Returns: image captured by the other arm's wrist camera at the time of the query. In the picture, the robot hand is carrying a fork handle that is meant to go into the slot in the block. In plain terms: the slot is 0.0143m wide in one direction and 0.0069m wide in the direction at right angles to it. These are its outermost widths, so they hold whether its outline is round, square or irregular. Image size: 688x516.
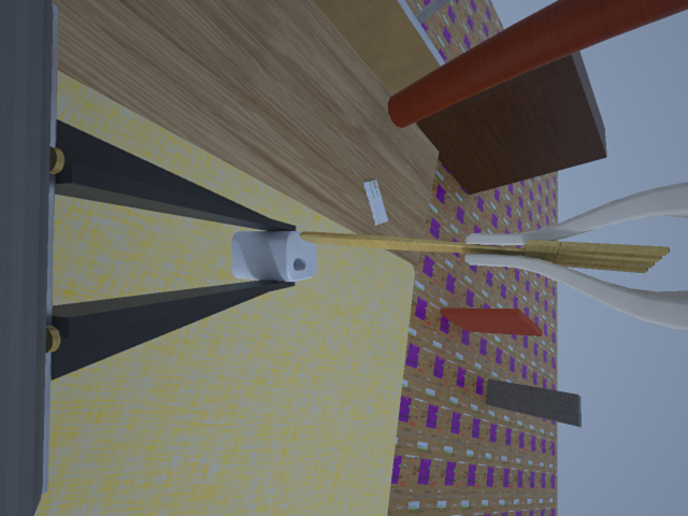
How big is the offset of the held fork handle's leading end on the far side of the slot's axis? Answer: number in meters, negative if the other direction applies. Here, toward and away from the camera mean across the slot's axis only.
-0.0008
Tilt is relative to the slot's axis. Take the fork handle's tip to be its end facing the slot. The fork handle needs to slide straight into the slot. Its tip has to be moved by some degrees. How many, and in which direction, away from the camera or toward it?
7.7 degrees, toward the camera.
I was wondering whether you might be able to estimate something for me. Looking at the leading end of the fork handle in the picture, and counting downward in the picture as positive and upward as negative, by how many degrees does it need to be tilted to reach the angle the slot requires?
+3.4°
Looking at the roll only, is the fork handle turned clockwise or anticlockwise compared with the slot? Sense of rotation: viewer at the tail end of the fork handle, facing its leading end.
Clockwise
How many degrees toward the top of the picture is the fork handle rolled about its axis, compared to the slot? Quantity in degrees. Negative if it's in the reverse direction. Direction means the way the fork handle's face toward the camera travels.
24.2
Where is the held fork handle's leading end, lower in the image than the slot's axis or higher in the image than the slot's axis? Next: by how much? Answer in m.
Higher, 0.0152 m
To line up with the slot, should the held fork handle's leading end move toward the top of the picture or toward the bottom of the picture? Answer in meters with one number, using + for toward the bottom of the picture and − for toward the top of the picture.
0.0152
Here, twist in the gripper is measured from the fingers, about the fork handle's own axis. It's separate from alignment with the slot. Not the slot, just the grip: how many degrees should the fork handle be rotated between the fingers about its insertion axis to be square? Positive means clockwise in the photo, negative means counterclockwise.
-26.8°
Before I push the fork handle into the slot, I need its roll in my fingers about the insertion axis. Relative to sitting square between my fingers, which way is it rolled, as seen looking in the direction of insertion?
Clockwise
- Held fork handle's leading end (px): (302, 236)
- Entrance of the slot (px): (300, 264)
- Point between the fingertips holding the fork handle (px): (466, 248)
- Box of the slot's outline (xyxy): [293, 257, 305, 271]
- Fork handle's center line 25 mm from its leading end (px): (342, 239)
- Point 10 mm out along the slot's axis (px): (316, 265)
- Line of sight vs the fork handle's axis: 53.9°
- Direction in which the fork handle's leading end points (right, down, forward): [-0.88, -0.09, 0.47]
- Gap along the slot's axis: 0.0015 m
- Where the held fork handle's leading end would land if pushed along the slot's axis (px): (299, 236)
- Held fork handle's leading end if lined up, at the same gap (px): (302, 264)
